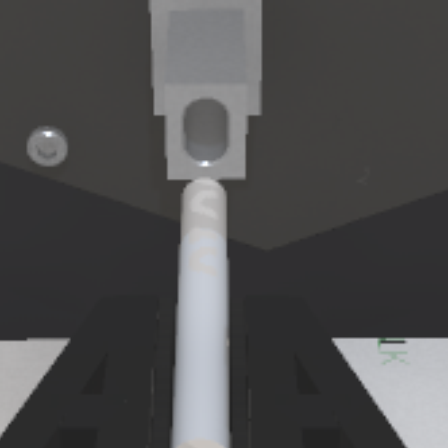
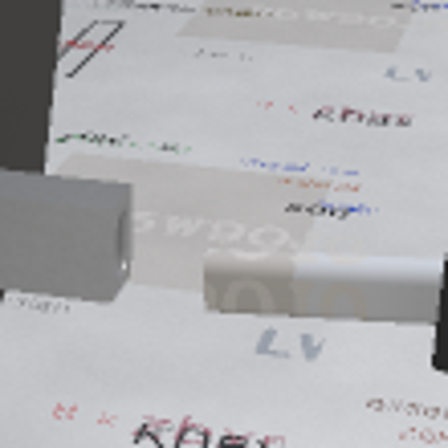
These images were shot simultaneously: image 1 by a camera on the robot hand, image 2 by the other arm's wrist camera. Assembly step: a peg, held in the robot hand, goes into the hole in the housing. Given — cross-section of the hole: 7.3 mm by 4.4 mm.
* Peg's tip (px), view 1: (204, 211)
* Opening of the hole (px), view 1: (206, 132)
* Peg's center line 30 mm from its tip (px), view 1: (201, 401)
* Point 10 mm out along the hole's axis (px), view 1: (205, 186)
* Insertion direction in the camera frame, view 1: [0.00, -0.58, 0.82]
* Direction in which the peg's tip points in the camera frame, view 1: [0.00, -0.51, 0.86]
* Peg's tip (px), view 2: (208, 280)
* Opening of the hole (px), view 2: (122, 243)
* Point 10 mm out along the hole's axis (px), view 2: (212, 254)
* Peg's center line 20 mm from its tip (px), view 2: (397, 290)
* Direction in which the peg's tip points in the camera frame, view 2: [-0.94, -0.08, 0.33]
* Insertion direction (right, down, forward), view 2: [-0.94, -0.15, 0.29]
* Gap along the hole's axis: 10 mm
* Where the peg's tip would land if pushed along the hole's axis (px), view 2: (121, 269)
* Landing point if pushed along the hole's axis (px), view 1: (204, 158)
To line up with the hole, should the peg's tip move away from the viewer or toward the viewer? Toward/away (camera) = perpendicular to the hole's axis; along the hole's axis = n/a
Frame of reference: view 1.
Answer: Toward
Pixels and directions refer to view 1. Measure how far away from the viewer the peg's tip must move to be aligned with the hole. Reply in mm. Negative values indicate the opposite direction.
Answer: -3
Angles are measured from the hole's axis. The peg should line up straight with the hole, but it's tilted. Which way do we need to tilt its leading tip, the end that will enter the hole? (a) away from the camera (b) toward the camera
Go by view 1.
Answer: b
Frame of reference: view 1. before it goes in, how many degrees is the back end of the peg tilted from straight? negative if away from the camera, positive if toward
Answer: +4.6°
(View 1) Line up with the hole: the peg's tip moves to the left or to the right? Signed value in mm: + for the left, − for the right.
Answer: 0
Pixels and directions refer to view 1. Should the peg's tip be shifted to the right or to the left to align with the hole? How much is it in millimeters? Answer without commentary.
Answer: 0 mm
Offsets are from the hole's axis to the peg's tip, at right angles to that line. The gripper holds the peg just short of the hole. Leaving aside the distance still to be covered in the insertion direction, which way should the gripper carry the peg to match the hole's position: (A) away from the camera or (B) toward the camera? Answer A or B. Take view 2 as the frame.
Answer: B
